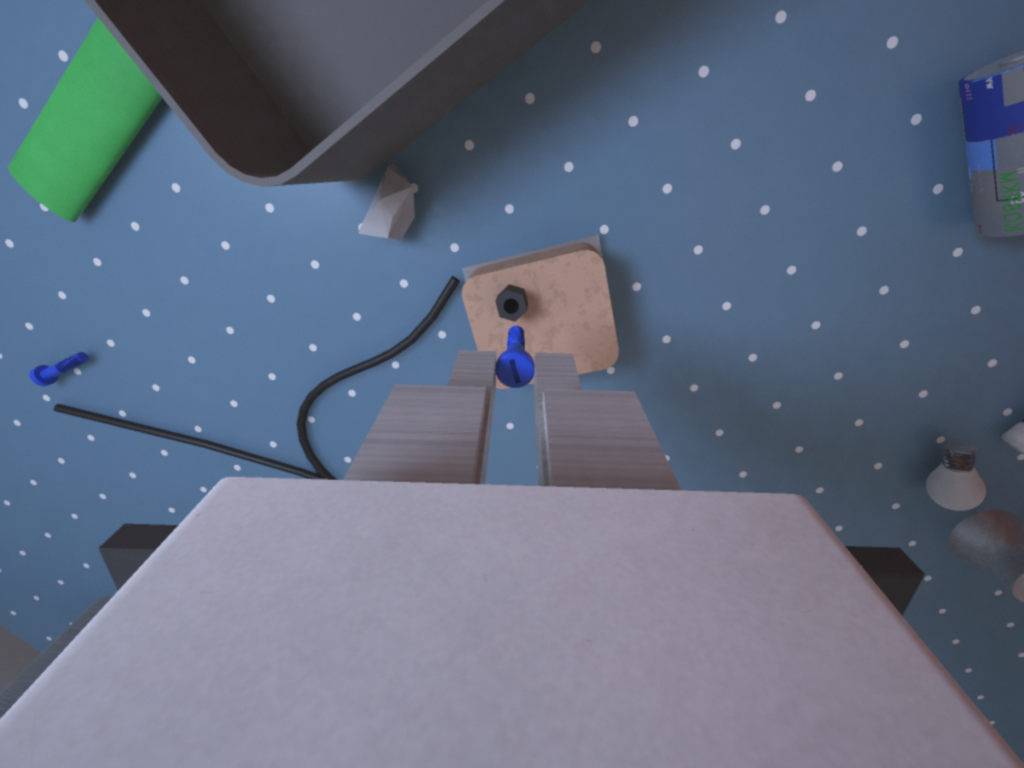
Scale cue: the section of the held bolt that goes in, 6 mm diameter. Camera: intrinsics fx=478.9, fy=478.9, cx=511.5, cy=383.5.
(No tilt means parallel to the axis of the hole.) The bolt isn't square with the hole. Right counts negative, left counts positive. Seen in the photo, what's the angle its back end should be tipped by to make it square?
3.1°
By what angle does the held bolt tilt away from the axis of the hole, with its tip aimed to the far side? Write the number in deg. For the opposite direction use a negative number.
-0.9
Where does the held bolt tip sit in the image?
(516, 333)
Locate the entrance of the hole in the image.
(511, 306)
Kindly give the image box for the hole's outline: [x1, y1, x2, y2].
[503, 298, 519, 313]
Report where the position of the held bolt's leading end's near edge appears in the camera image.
(518, 325)
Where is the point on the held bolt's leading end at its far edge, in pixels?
(514, 340)
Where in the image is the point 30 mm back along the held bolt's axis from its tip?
(515, 367)
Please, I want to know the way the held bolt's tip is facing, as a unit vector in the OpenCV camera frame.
[0.02, -0.43, 0.90]
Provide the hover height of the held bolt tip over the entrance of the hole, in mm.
34.8 mm
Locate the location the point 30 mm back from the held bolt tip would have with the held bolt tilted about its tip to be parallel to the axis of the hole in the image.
(510, 365)
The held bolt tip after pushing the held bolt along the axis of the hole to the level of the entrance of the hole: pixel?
(521, 307)
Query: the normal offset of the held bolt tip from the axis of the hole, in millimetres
4.2 mm
